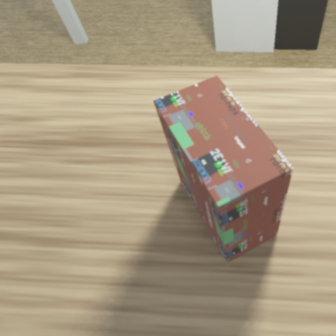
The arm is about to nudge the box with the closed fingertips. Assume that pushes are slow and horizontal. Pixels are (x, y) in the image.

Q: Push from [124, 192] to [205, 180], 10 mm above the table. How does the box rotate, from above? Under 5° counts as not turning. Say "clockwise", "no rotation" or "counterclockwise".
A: clockwise
